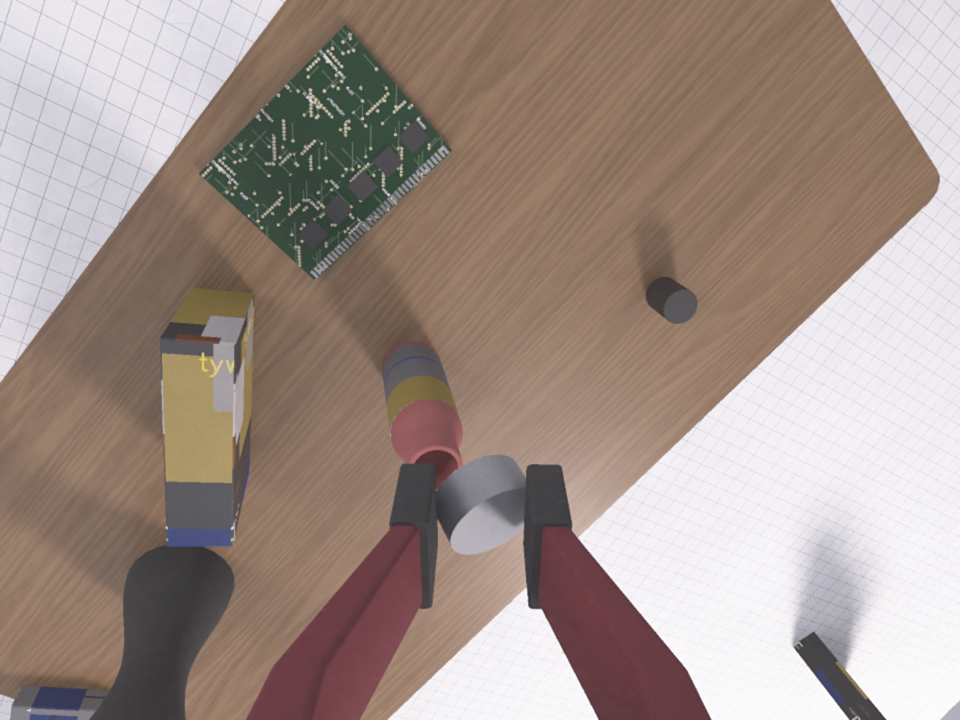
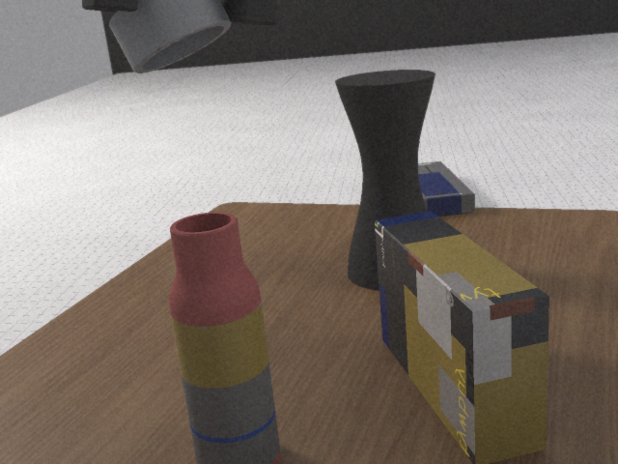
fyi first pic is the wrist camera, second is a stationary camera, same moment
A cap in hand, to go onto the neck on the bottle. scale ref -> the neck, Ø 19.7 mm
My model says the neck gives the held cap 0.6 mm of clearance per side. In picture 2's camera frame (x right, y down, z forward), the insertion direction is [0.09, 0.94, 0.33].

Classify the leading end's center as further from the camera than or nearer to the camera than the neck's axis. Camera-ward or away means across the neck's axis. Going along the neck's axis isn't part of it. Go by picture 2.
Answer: Nearer
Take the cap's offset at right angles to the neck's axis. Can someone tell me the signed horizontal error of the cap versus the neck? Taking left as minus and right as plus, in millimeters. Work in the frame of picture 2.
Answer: +1.5 mm
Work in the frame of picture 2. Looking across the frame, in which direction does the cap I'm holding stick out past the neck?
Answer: To the right.
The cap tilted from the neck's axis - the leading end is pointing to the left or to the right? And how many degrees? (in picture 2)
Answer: Right, 20°
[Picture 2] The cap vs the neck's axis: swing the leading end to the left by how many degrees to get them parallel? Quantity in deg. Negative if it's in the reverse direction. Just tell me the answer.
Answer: 20
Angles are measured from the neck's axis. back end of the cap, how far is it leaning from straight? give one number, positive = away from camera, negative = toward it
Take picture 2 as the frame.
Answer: +15°
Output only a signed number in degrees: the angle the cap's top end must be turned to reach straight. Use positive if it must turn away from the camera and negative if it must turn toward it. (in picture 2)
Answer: -15
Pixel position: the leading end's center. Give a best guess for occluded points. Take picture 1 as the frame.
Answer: (475, 487)
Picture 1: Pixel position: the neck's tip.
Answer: (435, 469)
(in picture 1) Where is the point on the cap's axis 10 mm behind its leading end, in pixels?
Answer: (493, 517)
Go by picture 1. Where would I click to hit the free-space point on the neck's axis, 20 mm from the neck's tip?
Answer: (443, 504)
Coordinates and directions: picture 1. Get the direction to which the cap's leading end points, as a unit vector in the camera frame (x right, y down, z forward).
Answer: [-0.44, -0.63, 0.63]
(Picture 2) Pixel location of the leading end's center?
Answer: (183, 48)
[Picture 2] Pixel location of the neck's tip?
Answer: (203, 222)
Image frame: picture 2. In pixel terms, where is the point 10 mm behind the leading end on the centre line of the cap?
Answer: (162, 8)
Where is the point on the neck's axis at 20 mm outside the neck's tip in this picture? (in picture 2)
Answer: (193, 155)
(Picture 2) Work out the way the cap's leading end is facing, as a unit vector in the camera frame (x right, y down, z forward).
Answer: [0.46, 0.88, 0.13]
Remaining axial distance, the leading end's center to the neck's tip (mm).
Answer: 51.2 mm
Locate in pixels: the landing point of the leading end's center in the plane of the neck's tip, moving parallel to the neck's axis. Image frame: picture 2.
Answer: (214, 256)
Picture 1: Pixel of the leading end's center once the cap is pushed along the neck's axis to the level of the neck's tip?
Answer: (446, 396)
